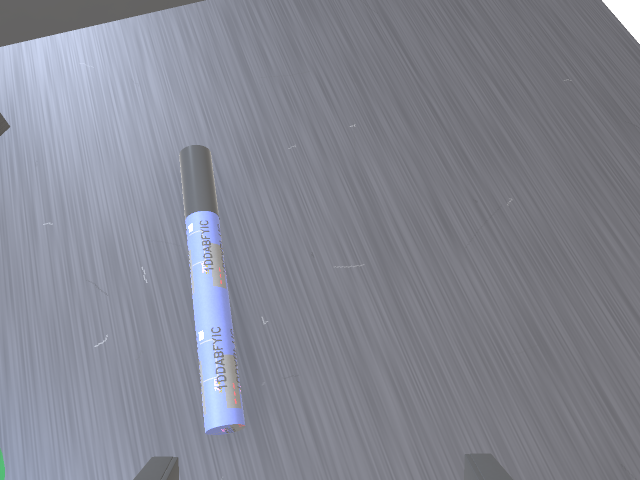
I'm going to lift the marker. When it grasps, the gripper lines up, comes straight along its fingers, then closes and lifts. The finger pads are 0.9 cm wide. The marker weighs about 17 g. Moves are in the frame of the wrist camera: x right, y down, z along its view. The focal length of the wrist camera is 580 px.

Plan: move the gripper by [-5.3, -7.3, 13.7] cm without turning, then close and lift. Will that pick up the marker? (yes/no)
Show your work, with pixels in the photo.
Open fingertips: [139, 210] and [285, 208]
Their height above the table: 1.0 cm
Way in: clear.
The fingers overlap it by 1.1 cm from their tips.
Width at the pads: 1.6 cm
Once gripped, the pads press on it about 5° from head-on.
Weight: about 17 g
Center of mass: [208, 274]
The pads can hold that.
Answer: yes

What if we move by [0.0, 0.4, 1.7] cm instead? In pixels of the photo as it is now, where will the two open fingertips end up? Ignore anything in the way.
[194, 465] and [448, 462]

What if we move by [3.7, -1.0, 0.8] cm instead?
[327, 423] and [598, 420]

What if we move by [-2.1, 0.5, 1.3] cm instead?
[112, 473] and [373, 470]
